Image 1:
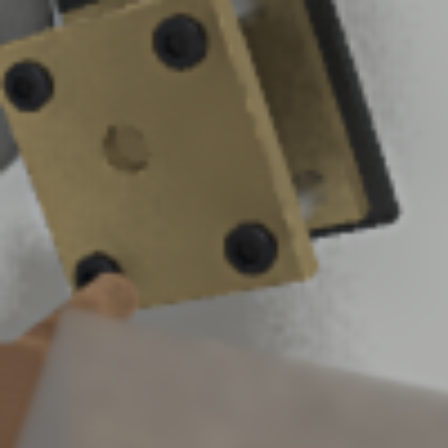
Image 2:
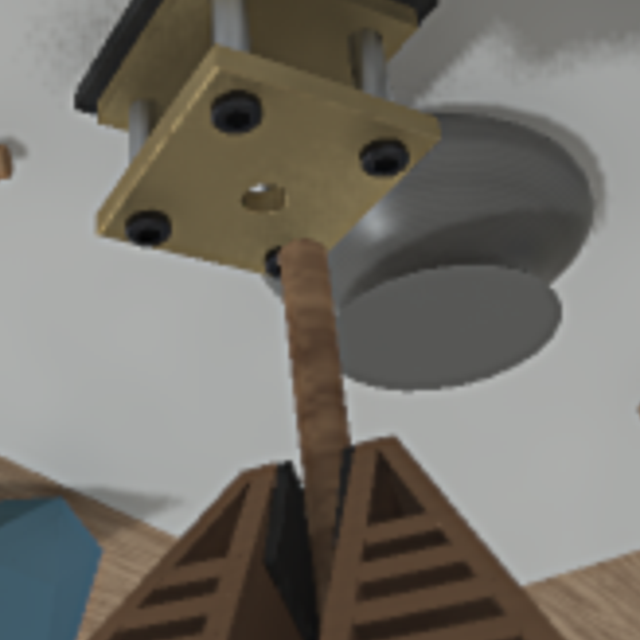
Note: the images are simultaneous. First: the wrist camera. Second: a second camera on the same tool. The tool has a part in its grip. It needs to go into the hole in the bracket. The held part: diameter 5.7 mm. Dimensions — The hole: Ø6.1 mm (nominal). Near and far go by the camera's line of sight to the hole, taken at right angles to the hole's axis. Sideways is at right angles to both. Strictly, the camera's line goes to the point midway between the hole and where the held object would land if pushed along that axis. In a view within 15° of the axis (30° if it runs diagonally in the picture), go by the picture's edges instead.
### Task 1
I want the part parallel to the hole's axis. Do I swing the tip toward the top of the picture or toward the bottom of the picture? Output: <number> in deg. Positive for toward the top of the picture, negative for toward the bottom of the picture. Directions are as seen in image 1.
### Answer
1.8

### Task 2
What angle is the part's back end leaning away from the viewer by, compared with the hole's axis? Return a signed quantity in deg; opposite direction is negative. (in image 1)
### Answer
0.1
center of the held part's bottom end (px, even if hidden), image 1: [117, 294]
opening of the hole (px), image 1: [124, 149]
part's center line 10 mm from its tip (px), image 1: [73, 329]
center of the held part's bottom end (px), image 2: [302, 249]
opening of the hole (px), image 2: [265, 200]
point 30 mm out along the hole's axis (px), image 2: [285, 397]
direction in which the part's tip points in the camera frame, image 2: [-0.15, -0.88, 0.45]
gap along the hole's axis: 17.1 mm
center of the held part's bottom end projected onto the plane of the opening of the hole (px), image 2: [289, 139]
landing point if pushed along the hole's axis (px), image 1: [180, 239]

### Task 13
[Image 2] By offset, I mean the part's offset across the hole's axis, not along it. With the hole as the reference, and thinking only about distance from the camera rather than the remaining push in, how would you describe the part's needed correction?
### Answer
Further from the camera
